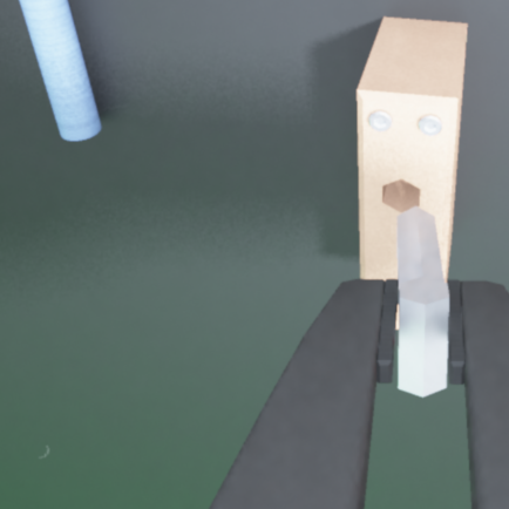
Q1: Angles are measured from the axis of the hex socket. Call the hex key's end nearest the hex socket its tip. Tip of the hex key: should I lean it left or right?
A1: Right.
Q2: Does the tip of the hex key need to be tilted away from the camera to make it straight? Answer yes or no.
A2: no
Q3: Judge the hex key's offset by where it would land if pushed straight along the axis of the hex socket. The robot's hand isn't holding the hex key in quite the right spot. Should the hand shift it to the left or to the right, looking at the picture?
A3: It should shift it to the left.
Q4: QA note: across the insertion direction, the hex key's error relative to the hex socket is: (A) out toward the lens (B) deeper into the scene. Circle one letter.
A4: A
